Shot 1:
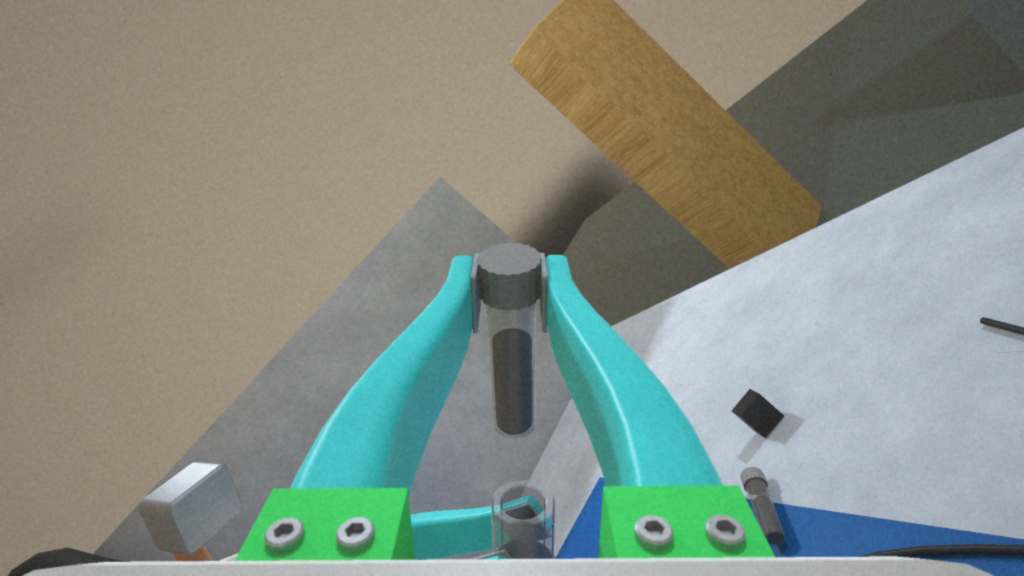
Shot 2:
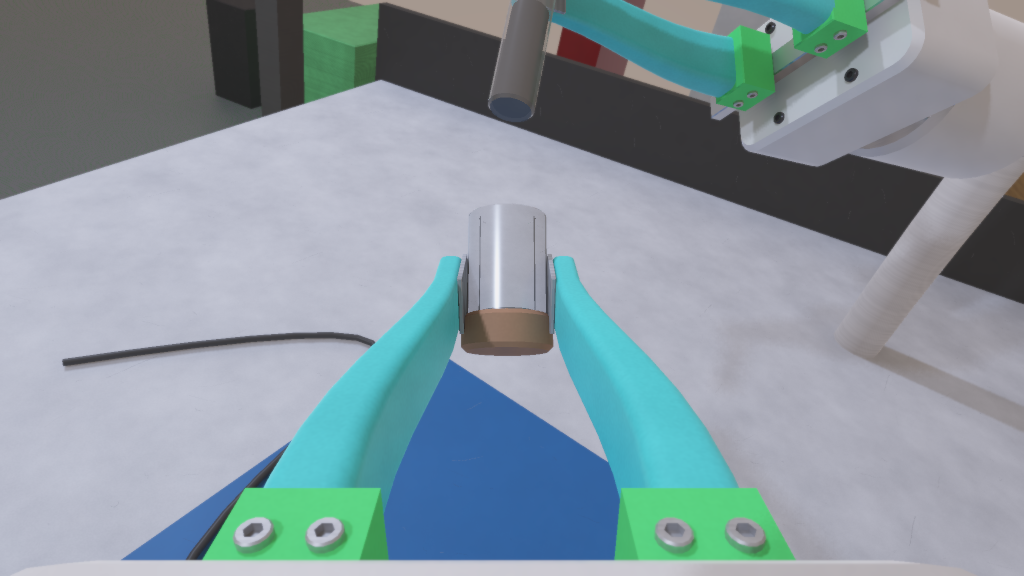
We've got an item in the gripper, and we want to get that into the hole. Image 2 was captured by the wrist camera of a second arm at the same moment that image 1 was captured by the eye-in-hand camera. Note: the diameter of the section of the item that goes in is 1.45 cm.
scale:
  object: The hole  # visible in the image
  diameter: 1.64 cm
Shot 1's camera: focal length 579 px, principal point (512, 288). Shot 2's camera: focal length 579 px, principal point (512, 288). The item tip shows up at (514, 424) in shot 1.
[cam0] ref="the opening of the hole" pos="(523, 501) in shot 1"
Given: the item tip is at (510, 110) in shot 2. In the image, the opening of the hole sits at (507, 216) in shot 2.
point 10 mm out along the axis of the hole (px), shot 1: (523, 479)
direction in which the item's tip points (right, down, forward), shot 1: [0.03, 0.84, 0.54]
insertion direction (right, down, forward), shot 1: [0.01, 0.93, 0.38]
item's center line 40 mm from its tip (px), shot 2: (532, 3)
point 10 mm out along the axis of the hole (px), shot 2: (507, 185)
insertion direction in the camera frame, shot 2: [0.00, 0.98, -0.21]
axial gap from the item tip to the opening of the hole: 33.5 mm
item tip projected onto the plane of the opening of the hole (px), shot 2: (510, 213)
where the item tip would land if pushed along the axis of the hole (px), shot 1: (515, 501)
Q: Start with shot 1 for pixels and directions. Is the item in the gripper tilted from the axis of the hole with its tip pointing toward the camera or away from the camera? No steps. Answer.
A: away
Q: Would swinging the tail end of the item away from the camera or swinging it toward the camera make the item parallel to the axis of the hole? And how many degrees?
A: away, 11°
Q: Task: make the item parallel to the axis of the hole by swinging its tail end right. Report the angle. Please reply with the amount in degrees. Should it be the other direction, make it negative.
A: 1
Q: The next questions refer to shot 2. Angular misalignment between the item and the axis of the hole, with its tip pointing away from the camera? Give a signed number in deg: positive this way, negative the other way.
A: -3
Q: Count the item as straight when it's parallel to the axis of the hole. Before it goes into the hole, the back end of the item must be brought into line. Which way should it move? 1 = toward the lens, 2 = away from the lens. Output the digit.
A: 1
